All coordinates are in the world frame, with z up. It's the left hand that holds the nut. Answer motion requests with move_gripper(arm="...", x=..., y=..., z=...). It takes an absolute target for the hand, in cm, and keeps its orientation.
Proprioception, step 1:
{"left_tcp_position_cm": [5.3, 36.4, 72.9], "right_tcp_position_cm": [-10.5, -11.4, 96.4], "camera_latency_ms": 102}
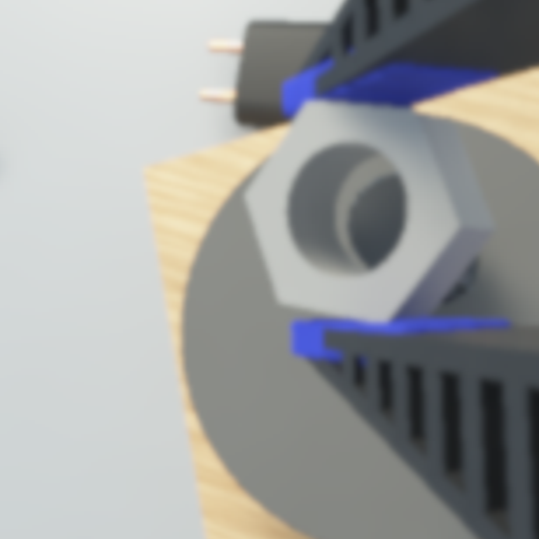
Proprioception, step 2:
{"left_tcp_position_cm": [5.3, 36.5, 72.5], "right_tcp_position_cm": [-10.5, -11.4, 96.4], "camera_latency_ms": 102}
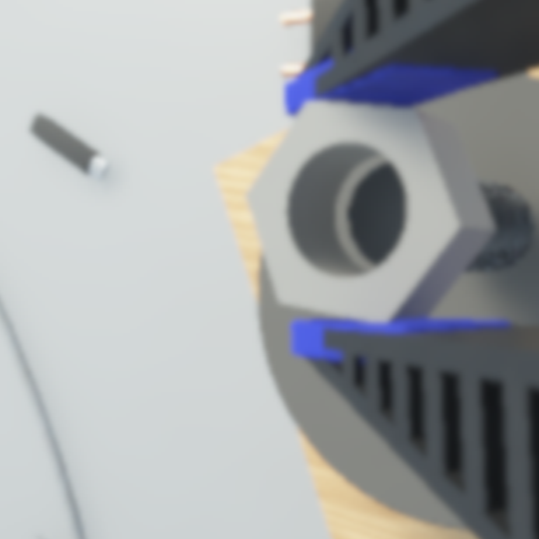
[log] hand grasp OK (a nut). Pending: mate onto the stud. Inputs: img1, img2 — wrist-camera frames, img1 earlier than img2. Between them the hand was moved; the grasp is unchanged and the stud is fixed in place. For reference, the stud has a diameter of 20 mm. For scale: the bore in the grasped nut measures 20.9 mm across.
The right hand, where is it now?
[-10.5, -11.4, 96.4]
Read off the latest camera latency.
102 ms
